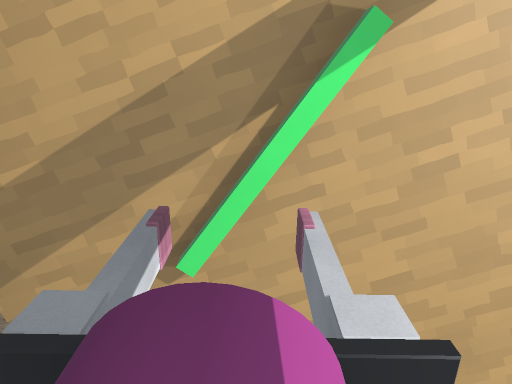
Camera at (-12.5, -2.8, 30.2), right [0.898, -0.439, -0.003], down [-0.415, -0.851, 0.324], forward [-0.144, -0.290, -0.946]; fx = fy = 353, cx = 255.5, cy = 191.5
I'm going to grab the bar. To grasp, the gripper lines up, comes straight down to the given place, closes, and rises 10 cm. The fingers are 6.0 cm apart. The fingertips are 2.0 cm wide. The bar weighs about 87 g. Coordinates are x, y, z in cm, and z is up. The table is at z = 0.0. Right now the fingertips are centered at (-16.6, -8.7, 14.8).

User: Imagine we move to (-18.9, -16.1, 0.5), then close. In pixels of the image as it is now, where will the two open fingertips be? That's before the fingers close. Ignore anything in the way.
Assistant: (225, 238) and (290, 239)

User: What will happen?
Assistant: A finger hits the bar on the way in.

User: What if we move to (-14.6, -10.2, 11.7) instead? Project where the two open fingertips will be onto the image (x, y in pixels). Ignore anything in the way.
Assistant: (228, 212) and (334, 214)

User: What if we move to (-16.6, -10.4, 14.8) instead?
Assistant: (188, 256) and (310, 258)
